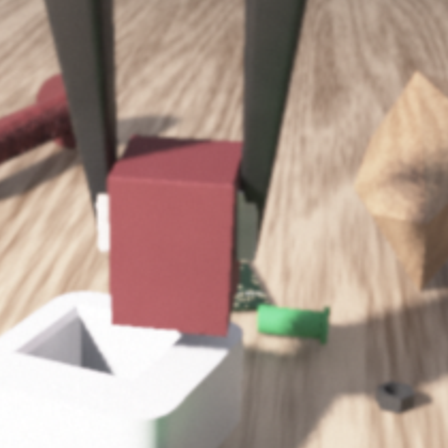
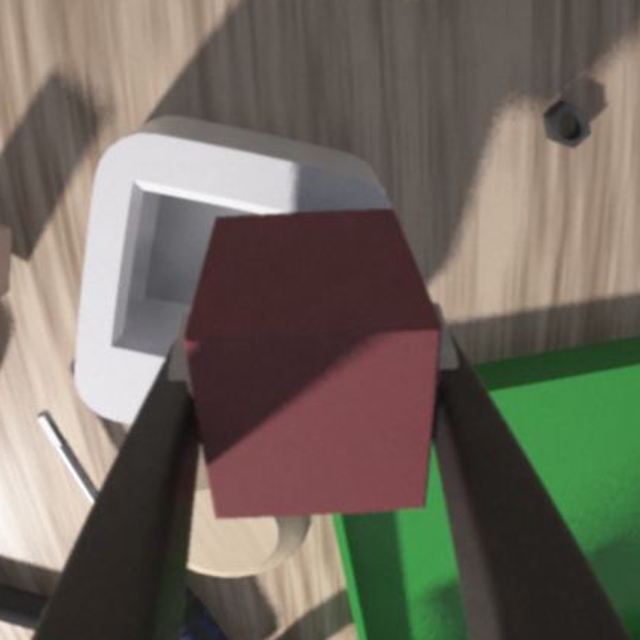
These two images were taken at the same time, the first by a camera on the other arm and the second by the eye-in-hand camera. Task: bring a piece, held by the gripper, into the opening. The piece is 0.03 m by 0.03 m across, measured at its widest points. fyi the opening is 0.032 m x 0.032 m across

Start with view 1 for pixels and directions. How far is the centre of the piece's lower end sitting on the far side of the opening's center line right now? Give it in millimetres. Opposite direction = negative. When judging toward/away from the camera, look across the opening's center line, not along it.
-1.2
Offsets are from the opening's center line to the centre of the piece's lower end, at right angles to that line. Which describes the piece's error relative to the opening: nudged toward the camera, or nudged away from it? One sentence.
It's nudged toward the camera.
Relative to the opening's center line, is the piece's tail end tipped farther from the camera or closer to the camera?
Closer
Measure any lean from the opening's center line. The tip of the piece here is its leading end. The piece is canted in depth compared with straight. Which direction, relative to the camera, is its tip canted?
Away from the camera
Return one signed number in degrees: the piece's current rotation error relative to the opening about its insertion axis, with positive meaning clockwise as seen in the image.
-16
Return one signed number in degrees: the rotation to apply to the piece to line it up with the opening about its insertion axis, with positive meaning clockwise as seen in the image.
16
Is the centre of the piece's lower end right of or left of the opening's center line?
Right
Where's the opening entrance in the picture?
[103, 339]
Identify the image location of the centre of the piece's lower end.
[176, 304]
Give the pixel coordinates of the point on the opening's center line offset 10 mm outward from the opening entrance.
[102, 305]
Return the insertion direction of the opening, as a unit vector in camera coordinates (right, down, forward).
[0.01, 0.89, 0.45]
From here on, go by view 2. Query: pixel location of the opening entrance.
[208, 285]
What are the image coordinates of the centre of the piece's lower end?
[307, 289]
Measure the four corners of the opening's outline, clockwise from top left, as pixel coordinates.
[141, 192], [306, 226], [270, 371], [120, 340]
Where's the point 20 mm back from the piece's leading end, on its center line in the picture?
[311, 348]
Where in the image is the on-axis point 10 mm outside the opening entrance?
[201, 305]
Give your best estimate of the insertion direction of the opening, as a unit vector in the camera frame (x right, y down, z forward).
[-0.02, -0.46, 0.89]
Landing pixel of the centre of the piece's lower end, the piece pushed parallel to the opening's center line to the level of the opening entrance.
[307, 269]
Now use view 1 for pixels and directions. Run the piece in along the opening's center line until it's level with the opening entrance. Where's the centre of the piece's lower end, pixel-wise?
[176, 341]
